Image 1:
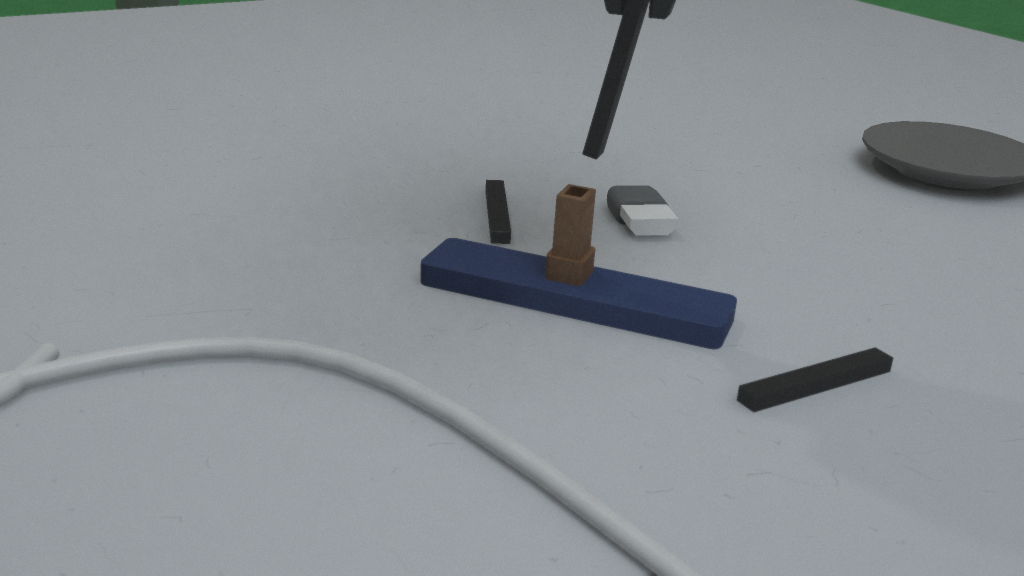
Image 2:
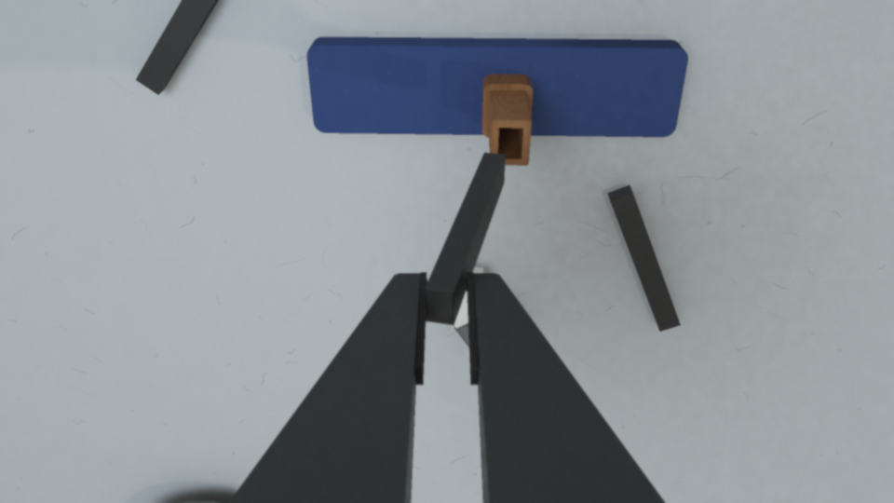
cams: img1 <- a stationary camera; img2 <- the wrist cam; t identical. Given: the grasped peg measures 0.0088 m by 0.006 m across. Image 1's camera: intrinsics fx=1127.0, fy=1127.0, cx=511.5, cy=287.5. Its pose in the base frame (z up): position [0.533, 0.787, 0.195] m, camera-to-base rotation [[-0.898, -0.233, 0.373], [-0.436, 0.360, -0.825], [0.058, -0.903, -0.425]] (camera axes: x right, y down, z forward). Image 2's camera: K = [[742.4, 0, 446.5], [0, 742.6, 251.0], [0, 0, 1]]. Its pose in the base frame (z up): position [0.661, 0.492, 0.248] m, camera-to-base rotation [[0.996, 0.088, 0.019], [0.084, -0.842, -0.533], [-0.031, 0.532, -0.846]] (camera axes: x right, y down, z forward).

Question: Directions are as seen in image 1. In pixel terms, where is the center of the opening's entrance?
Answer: x=576, y=191
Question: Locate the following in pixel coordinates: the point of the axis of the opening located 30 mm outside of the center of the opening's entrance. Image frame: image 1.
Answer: x=583, y=116
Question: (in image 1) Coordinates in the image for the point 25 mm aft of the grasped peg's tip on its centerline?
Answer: x=610, y=92
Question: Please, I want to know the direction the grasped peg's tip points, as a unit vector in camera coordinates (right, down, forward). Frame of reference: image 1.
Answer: [-0.23, 0.85, 0.47]
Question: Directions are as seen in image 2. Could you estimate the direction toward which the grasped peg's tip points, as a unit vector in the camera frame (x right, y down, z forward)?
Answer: [0.22, -0.52, 0.83]
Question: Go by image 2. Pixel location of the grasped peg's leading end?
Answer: x=494, y=167
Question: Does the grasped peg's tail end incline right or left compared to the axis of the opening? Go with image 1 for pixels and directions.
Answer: right
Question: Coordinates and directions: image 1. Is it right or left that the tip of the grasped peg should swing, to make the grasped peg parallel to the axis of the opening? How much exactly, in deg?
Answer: 11° right
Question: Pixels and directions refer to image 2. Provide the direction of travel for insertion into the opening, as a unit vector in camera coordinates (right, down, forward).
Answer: [0.03, -0.53, 0.85]
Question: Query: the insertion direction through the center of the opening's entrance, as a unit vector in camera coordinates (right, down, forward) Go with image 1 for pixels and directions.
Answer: [-0.06, 0.90, 0.43]
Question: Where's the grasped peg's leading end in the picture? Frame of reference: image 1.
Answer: x=592, y=154
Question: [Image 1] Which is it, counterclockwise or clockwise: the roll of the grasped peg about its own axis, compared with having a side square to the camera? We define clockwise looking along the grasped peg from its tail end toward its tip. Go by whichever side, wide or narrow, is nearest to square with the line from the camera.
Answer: clockwise
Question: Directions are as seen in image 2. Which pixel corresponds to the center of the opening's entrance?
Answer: x=510, y=143
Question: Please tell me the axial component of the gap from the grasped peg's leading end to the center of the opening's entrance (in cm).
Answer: 1.6
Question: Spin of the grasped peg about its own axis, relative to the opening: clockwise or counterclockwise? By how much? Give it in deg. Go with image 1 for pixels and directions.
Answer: 0°
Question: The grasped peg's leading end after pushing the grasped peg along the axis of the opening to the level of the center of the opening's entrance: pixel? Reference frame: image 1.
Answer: x=588, y=193
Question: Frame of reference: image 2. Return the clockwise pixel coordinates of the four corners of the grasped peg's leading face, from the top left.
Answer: x=484, y=151, x=505, y=153, x=504, y=182, x=483, y=180
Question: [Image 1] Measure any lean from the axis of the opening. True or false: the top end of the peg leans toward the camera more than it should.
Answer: True
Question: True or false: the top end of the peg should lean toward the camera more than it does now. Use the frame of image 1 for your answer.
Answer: False
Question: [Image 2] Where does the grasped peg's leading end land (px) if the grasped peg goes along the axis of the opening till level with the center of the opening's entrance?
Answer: x=493, y=143
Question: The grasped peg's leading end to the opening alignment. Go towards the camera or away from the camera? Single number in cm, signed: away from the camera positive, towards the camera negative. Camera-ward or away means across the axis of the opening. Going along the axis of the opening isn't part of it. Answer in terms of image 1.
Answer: 0.1
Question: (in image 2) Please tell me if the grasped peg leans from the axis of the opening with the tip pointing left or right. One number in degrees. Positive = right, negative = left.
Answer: 11
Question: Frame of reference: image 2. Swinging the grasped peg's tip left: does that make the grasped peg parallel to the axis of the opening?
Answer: yes
